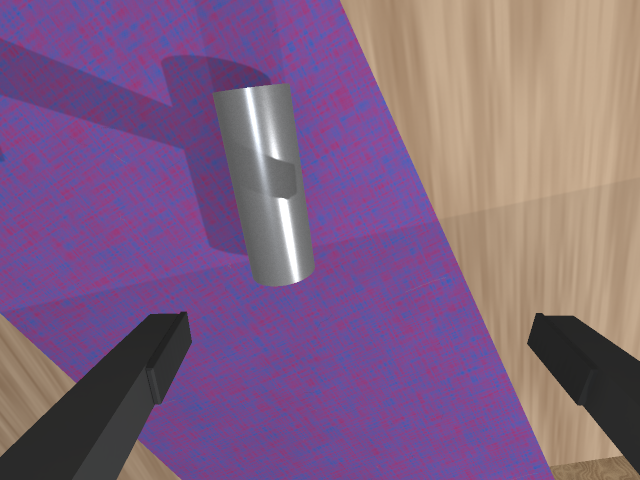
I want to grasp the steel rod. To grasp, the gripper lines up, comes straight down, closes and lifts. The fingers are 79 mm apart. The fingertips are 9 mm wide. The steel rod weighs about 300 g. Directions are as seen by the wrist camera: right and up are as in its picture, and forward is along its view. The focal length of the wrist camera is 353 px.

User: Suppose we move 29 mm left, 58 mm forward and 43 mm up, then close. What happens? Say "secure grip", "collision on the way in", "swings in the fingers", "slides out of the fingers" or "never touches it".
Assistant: secure grip

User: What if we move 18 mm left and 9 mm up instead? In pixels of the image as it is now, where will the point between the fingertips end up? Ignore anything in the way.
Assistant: (284, 288)

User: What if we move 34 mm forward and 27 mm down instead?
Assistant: (348, 383)

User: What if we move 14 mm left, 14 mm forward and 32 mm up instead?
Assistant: (301, 196)

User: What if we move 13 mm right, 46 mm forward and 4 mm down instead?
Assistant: (382, 306)

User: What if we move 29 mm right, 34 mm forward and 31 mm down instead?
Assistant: (436, 397)

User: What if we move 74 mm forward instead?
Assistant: (341, 285)

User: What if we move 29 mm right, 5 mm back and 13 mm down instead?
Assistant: (498, 394)
